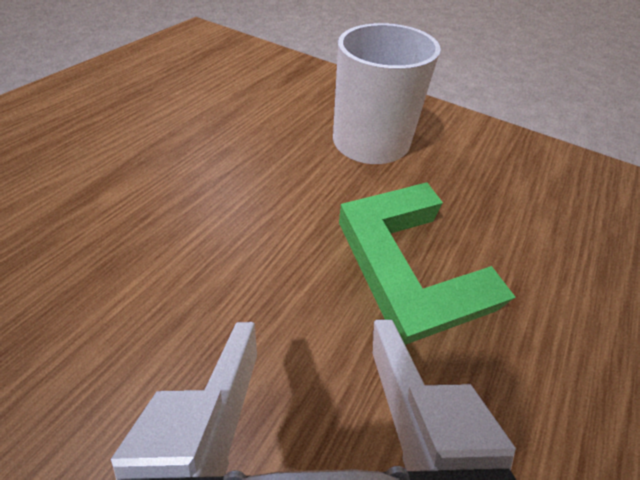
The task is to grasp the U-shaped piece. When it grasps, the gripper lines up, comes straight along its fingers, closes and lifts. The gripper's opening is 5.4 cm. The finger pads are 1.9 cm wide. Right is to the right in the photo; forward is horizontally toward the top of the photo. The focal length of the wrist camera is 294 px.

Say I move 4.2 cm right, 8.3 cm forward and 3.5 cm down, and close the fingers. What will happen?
It's held firmly, and lifts cleanly.

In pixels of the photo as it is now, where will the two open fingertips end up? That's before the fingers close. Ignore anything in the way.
(337, 237) and (411, 236)

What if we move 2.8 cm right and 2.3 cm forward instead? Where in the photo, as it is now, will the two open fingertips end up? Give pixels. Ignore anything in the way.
(317, 294) and (423, 292)
